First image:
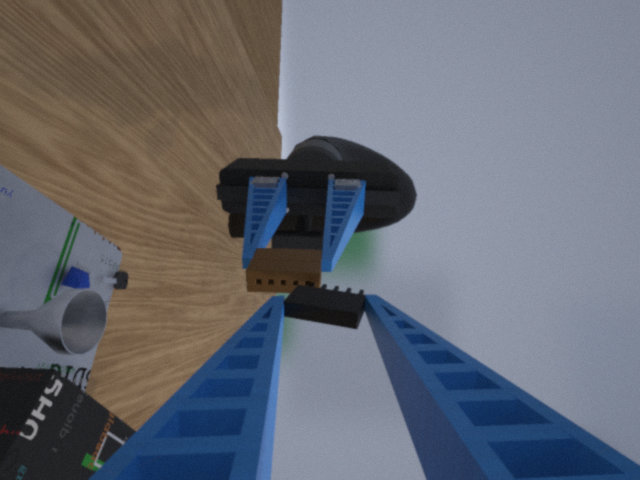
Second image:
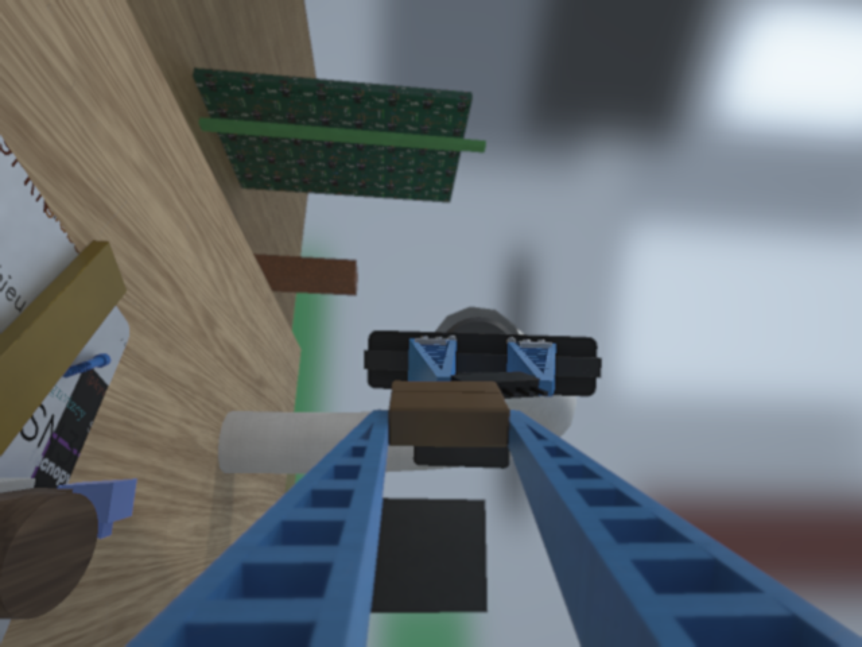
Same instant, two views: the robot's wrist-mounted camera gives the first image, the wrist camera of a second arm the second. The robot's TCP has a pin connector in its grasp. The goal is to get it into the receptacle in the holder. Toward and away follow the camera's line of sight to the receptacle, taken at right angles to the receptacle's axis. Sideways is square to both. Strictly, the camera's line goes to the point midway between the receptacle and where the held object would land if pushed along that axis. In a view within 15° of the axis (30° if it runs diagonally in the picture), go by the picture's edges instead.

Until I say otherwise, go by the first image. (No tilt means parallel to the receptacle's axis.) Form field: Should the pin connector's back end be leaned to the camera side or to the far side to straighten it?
The back end should be leaned 4° to the far side.

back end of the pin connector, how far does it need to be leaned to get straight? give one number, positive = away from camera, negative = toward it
+4°

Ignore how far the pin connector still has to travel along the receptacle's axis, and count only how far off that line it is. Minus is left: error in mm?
22 mm

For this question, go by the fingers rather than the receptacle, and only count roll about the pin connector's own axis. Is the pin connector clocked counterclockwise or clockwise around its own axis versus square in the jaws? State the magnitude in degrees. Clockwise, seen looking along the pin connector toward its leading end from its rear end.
clockwise, 2°

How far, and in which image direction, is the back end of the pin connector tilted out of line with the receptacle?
15° to the left

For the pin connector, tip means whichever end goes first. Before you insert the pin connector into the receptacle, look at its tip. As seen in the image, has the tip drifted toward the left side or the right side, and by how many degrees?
The right side, 15 degrees
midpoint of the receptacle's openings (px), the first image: (282, 282)
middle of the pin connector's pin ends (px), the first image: (337, 287)
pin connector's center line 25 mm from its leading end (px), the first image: (319, 315)
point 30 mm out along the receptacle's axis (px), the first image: (270, 325)
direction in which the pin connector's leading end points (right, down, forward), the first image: [0.27, -0.27, 0.92]
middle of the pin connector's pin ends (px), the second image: (516, 395)
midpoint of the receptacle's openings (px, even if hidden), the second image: (443, 397)
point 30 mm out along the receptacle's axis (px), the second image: (439, 370)
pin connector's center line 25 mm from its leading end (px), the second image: (485, 381)
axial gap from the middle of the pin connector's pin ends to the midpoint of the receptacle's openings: 3 mm
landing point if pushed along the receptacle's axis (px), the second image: (518, 399)
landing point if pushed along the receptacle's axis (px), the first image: (337, 284)

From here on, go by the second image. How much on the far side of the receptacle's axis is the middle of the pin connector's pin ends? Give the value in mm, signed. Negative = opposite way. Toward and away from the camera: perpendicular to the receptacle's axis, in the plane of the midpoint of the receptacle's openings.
9

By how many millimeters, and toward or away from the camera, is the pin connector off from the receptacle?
9 mm away from the camera.
